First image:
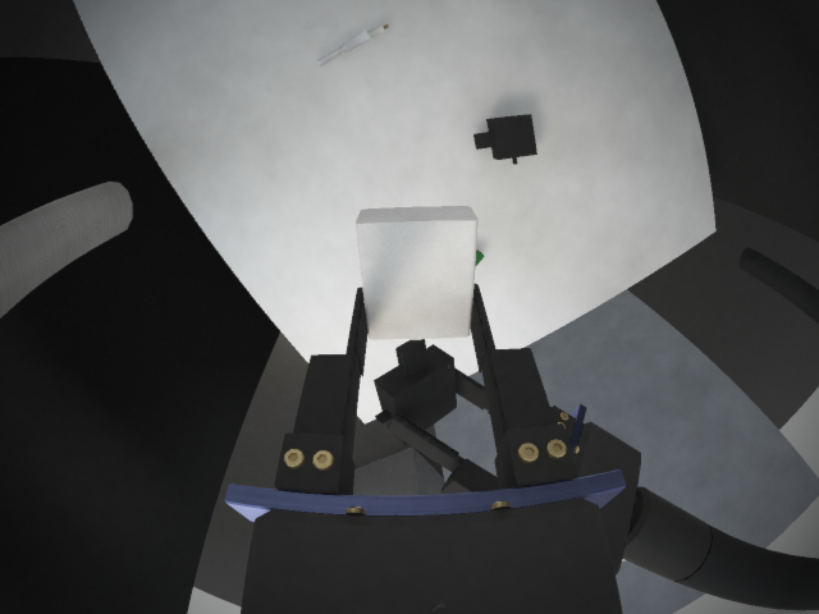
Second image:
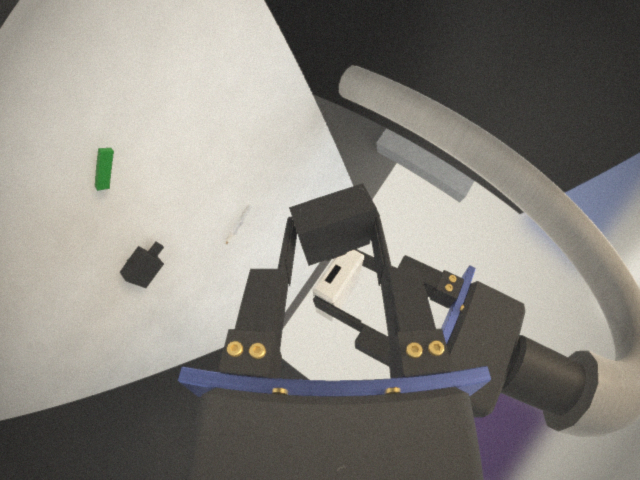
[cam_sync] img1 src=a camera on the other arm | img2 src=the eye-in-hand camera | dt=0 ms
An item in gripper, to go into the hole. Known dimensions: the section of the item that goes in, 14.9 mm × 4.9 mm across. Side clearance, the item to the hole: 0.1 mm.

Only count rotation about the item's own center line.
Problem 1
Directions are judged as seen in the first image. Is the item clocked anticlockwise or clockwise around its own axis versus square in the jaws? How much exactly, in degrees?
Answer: clockwise, 20°
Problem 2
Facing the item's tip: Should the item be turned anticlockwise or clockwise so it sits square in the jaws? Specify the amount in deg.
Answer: anticlockwise, 20°
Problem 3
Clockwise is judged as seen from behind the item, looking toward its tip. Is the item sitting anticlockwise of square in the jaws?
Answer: yes
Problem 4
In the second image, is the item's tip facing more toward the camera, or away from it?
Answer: away
